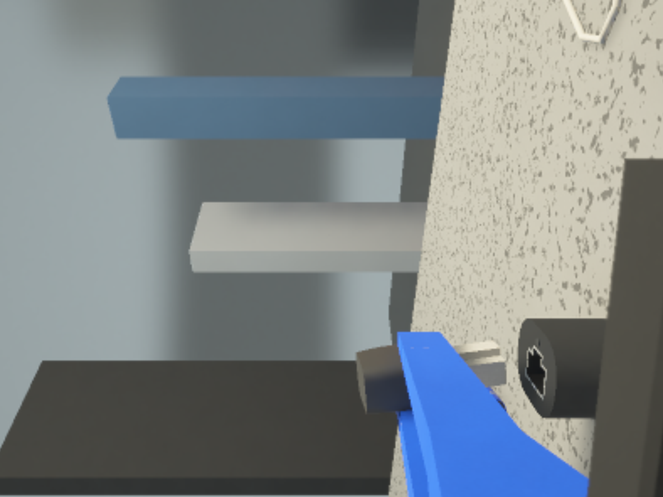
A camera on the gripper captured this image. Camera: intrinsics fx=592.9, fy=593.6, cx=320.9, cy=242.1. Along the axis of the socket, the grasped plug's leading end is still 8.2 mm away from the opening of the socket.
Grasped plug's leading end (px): [498, 363]
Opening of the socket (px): [535, 372]
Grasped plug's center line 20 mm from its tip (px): [424, 373]
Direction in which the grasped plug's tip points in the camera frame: [0.99, -0.12, 0.06]
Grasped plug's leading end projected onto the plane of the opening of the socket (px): [529, 363]
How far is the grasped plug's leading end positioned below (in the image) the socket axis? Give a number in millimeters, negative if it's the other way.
-2.5
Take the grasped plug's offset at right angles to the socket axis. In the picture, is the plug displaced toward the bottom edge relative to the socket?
No
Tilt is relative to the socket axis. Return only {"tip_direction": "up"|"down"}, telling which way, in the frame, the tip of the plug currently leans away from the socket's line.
{"tip_direction": "up"}
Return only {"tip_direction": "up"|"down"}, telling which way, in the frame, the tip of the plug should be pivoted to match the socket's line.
{"tip_direction": "down"}
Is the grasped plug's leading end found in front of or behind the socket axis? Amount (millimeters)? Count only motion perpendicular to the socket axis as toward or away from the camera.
Behind, 4.6 mm
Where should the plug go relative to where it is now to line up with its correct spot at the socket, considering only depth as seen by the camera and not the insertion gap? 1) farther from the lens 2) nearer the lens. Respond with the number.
2
